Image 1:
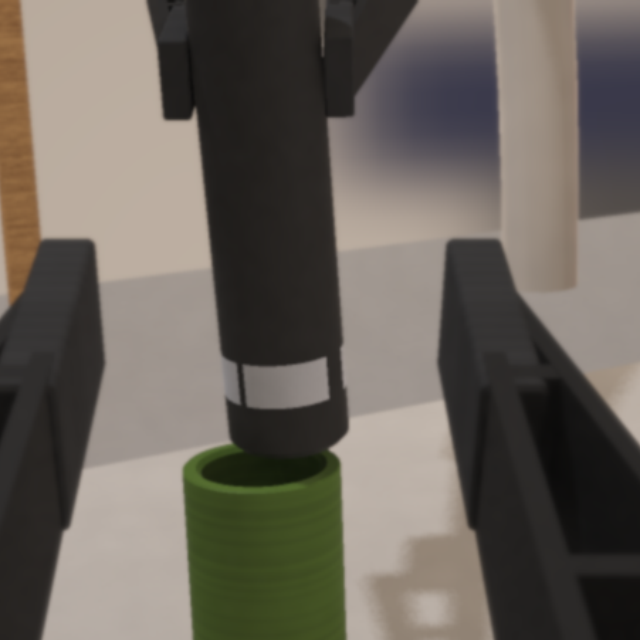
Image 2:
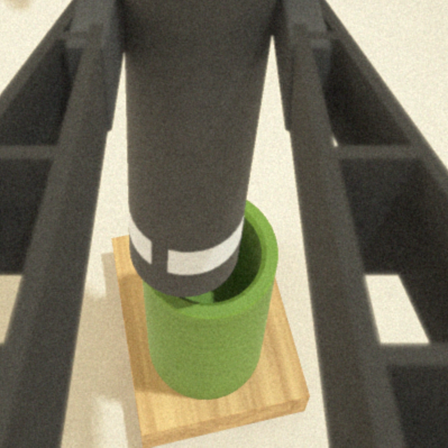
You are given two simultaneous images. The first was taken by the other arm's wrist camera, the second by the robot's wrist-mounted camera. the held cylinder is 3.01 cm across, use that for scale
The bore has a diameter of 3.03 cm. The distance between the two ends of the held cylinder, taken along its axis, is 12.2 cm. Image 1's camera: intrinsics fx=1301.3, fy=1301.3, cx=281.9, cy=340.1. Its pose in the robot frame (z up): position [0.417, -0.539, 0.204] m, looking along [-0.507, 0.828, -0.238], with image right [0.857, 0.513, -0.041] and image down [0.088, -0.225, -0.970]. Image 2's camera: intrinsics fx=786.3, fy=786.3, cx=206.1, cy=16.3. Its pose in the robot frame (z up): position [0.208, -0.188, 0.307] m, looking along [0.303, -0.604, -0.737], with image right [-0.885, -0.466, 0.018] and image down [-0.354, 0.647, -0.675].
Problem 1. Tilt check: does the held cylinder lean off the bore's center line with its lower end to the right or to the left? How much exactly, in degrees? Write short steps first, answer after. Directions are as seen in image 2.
Lower end at (183, 249)
50 mm back along its center line: (191, 136)
If it were straight, that would be at (183, 150)
The difference has a component of 7.8 px to the right
At about 4.31 px/mm, that's 7.8 / 4.31 = 1.8 mm
Its back end leans asin(1.8 / 50) = 2° that way, so its lower end points to the left
Answer: left, 2°
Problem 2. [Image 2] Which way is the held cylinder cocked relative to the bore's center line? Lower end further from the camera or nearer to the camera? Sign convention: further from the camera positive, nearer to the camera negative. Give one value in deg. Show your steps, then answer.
If it were straight, the held cylinder would be seen about 26° from end-on
It's seen about 30° from end-on
Its back end leans 30 - 26 = 4° further from the camera, so its lower end points nearer to the camera
Answer: -4
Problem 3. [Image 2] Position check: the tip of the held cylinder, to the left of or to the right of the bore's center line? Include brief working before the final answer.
Lower end at (183, 249), bore at (209, 249)
Gap along the axis ≈ 5.8 mm
Pushed straight in, it lands at (183, 258)
Its miss has a component of 25.1 px to the left
Scale that way ≈ 3.52 px/mm
Offset = 25.1 / 3.52 = 7.1 mm
Answer: left
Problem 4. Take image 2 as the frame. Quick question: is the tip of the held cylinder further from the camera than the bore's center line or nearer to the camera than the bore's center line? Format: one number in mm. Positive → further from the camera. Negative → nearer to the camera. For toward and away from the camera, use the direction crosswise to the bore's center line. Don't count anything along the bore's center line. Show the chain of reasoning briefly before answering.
Image 2: lower end at (183, 249), bore at (209, 249)
Image 1: lower end at (289, 437), bore at (261, 464)
Let g be the gap along the axis, d the offset away from image 2's camera, and s the offset to the right in image 2
s ≈ -7.1 mm
In image 2 it looks -0.4 mm out along the axis: 0.44 g + 0.9 d + 0.03 s = -0.4
In image 1 it looks 6.2 mm out along the axis: 0.94 g - 0.33 d + 0.03 s = 6.2
Solving: g = 5.8 mm, d = -3.0 mm
Answer: -3.0
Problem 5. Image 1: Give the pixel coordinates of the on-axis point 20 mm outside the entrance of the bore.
(257, 386)
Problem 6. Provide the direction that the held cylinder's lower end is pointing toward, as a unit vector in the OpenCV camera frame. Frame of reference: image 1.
[0.08, 0.95, 0.31]
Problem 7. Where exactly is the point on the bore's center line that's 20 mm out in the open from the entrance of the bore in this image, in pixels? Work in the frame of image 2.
(210, 214)
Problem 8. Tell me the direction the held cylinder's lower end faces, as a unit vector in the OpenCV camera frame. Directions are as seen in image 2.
[-0.05, 0.73, 0.68]
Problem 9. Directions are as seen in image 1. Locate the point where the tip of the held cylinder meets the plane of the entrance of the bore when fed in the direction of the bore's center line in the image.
(290, 459)
